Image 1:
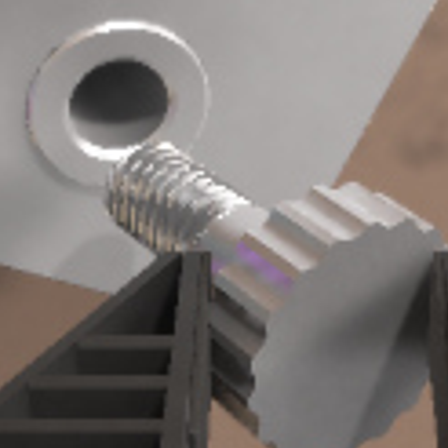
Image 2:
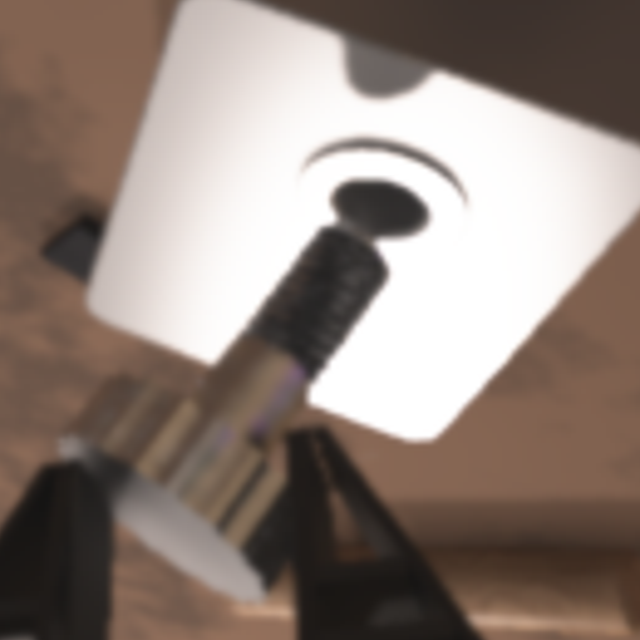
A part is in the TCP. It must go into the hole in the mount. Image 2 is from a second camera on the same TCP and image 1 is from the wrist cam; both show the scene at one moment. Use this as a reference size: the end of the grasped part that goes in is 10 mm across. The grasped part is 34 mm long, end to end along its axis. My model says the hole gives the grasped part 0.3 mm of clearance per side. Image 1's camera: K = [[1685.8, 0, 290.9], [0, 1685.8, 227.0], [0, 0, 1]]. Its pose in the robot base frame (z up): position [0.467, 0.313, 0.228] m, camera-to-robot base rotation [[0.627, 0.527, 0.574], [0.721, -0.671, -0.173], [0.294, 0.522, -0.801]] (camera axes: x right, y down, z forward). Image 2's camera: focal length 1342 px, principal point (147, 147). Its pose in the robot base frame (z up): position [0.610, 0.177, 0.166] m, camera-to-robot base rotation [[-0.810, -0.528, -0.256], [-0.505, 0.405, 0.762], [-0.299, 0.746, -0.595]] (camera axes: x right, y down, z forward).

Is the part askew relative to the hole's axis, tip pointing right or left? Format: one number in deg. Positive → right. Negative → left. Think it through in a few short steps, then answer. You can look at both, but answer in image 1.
Tip at (143, 184)
30 mm back along its center line: (329, 321)
If it were straight, that would be at (221, 359)
The difference has a component of 115.2 px right
At about 11.5 px/mm, that's 115.2 / 11.5 = 10.0 mm
Its rear end leans asin(10.0 / 30) = 19° that way, so its tip points left
=> -19
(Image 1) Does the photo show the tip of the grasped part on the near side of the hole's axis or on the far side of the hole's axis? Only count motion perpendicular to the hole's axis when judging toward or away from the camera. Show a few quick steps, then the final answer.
Image 1: tip at (143, 184), hole at (120, 108)
Image 2: tip at (355, 251), hole at (379, 209)
Let g be the gap along the axis, d the offset away from image 1's camera, and s the offset to the right in image 1
s ≈ -1.1 mm
In image 1 it looks 7.8 mm out along the axis: 0.51 g + 0.86 d + 0.01 s = 7.8
In image 2 it looks 4.8 mm out along the axis: 0.8 g - 0.49 d + 0.35 s = 4.8
Solving: g = 8.8 mm, d = 3.8 mm
=> Far side
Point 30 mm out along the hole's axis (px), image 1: (192, 266)
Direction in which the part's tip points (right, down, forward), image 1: [-0.61, -0.42, 0.67]
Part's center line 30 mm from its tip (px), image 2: (186, 484)
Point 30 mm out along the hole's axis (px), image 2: (318, 452)
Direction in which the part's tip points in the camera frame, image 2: [0.59, -0.70, 0.41]
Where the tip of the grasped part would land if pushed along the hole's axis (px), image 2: (372, 185)
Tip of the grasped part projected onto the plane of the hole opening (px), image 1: (124, 141)
